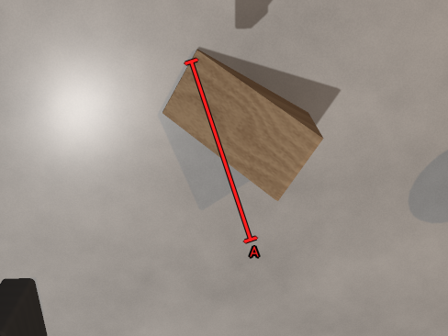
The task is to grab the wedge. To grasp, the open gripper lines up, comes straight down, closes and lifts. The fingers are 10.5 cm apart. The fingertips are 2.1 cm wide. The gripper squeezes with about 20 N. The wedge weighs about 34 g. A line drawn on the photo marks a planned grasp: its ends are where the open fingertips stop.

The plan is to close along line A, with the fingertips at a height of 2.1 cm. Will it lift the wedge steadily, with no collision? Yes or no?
No
